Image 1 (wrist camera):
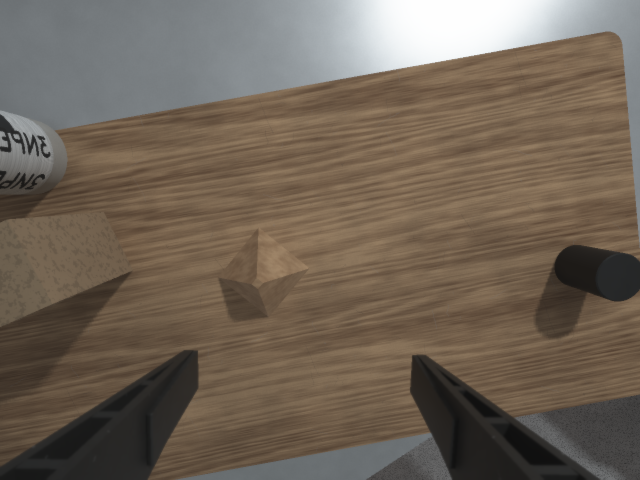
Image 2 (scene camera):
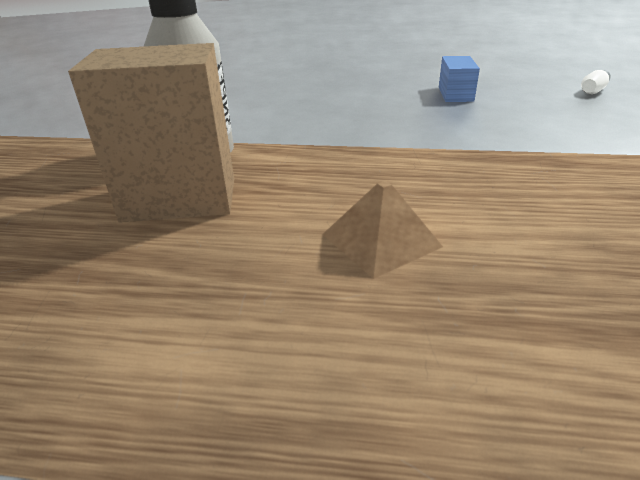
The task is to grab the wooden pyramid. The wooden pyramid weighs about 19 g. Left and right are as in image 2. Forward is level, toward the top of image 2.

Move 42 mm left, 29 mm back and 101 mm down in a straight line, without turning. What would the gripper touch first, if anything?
Nothing
